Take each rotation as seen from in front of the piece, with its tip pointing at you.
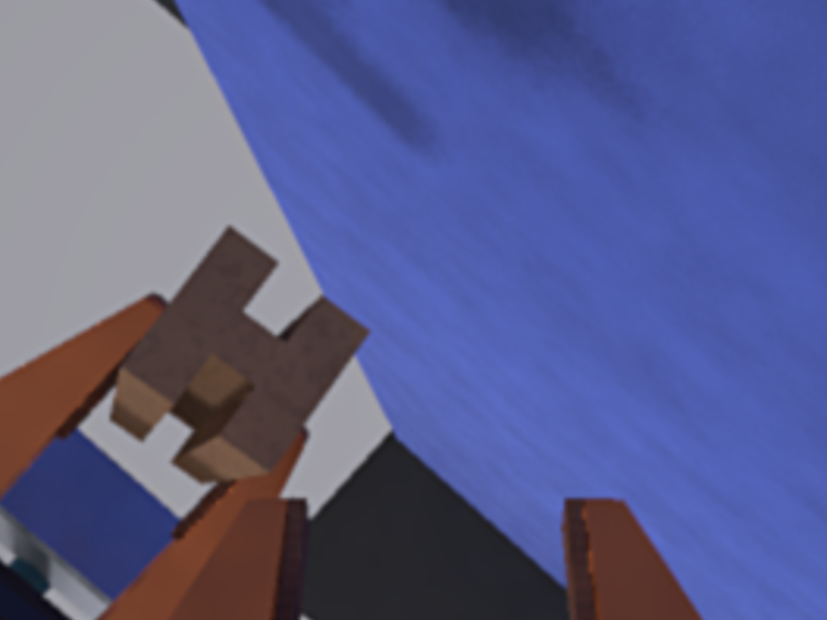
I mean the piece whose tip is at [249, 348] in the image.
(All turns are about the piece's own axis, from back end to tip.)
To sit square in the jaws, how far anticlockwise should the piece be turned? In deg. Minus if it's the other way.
-6.4
